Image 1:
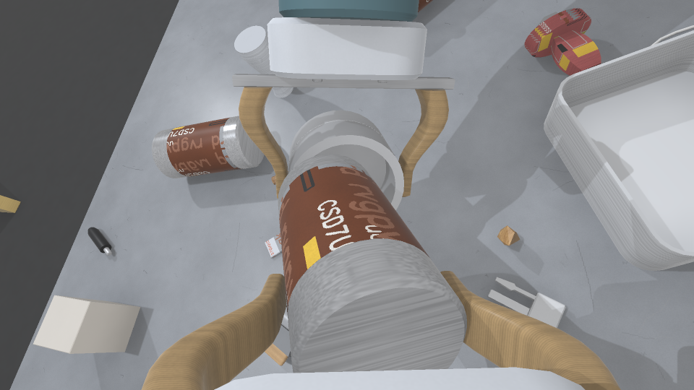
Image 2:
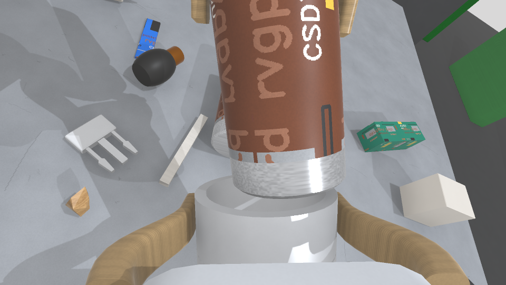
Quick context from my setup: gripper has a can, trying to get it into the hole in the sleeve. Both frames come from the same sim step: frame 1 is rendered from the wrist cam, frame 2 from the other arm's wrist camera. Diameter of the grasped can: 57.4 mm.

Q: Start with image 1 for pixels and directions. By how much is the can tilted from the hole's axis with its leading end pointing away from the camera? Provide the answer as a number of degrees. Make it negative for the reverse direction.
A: +2
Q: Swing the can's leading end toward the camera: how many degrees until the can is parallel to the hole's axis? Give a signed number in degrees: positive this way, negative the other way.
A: +2
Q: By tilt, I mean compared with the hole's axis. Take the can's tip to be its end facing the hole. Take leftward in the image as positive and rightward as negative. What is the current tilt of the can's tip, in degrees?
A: 6°
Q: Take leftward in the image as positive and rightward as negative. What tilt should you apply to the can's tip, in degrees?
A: -6°
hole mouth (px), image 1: (346, 191)
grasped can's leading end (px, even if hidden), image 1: (327, 198)
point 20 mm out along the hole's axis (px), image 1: (351, 208)
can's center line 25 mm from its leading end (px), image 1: (335, 220)
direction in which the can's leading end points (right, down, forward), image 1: [-0.22, -0.44, 0.87]
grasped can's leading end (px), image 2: (287, 178)
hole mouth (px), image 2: (265, 188)
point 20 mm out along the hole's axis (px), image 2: (264, 150)
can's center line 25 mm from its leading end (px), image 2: (283, 130)
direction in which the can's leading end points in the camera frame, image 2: [0.11, 0.98, 0.17]
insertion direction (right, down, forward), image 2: [0.01, 0.99, 0.11]
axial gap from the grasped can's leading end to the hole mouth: 0.48 cm
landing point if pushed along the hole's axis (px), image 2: (287, 187)
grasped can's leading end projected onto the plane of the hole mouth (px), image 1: (326, 194)
